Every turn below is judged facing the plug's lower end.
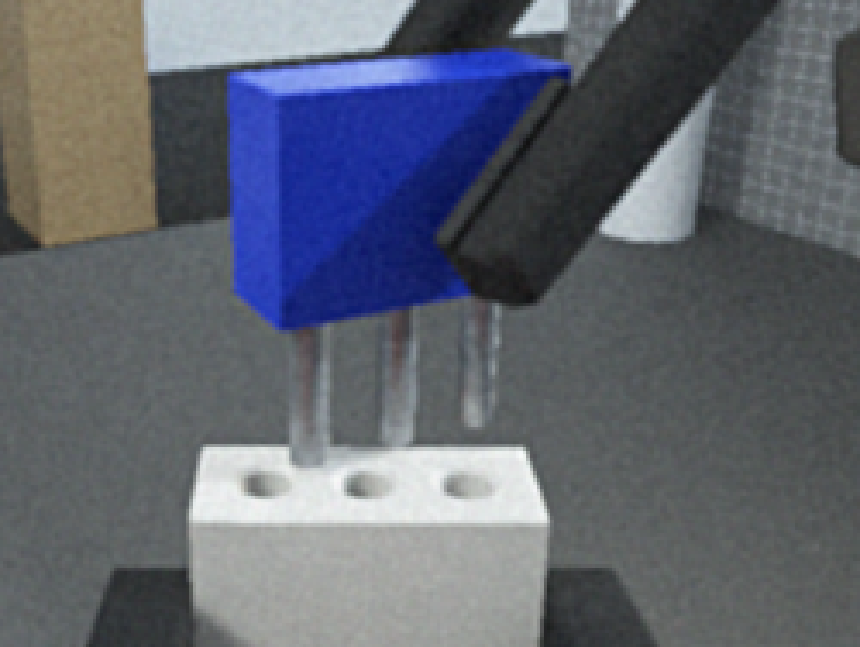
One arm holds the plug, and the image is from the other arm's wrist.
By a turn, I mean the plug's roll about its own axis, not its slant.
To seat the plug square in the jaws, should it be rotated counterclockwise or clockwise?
Clockwise
